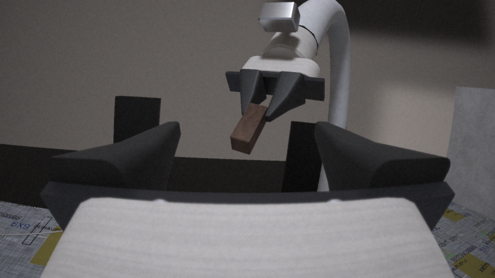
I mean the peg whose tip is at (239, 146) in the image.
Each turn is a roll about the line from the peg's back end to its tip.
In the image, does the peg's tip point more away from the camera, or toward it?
toward
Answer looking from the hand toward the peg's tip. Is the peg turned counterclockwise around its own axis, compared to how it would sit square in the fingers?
yes
